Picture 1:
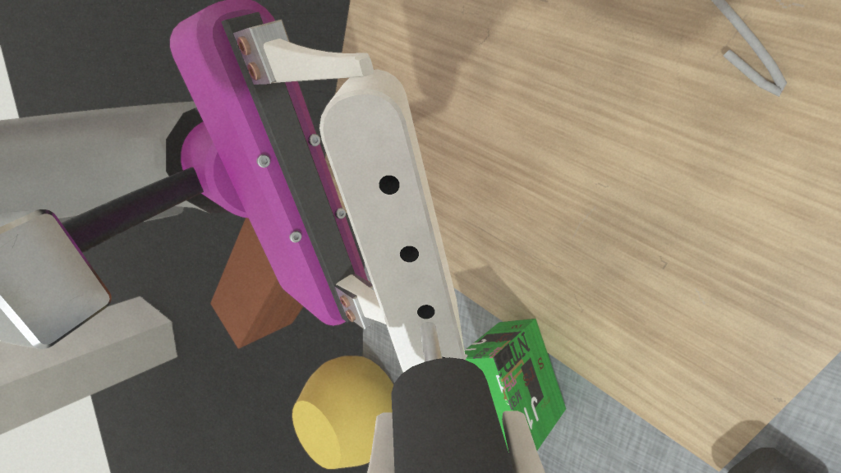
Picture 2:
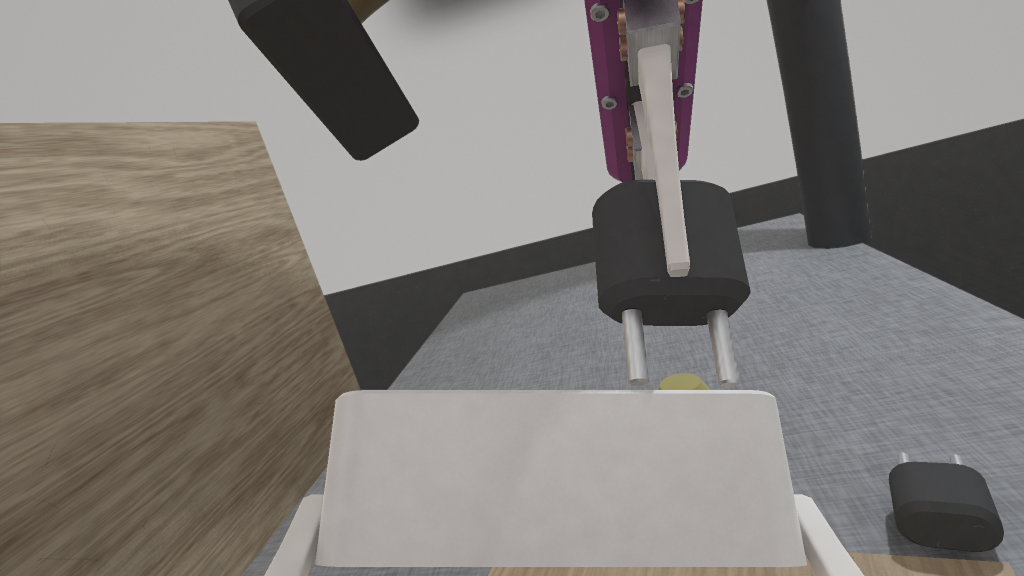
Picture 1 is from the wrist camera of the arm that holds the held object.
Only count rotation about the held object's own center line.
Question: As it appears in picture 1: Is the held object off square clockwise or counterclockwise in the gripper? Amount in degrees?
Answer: Counterclockwise, 14 degrees

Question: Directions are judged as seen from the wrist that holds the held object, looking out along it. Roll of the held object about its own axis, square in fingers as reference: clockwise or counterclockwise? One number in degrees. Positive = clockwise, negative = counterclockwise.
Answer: -14
